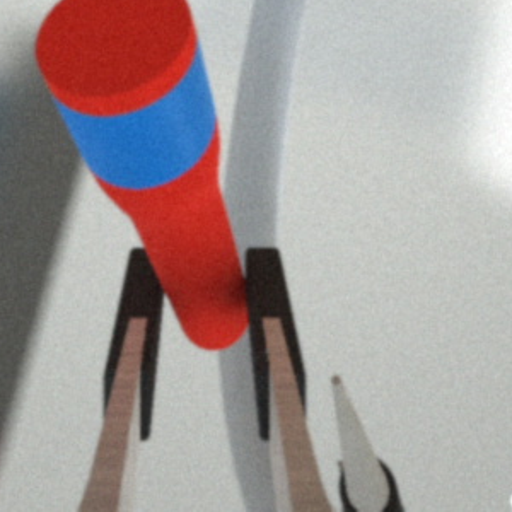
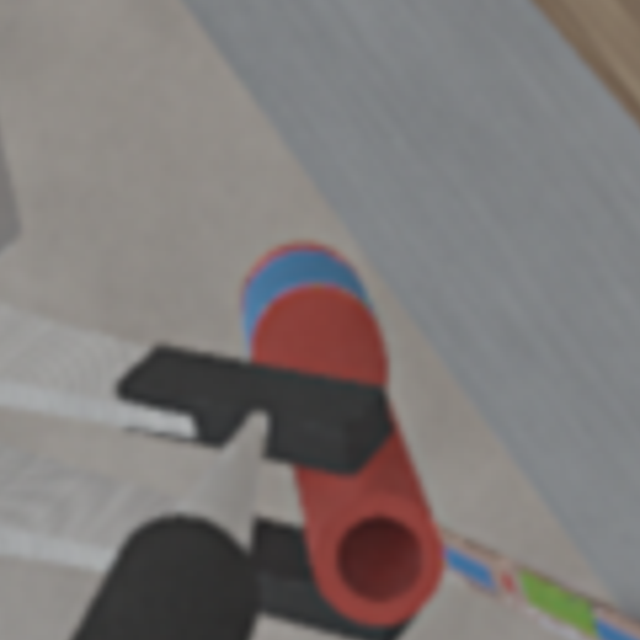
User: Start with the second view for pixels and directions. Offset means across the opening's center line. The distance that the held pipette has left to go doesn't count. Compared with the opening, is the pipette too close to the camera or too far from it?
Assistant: Too close
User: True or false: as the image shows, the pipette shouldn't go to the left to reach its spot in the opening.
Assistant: True
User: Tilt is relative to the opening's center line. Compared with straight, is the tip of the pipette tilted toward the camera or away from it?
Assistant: The tip is tilted 6.3° away from the camera.
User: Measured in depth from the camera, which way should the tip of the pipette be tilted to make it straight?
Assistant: Toward the camera
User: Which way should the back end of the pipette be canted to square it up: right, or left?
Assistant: It should be canted right.
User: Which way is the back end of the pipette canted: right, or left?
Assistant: It's canted left.
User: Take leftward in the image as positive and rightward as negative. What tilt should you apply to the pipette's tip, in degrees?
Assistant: 11.2°
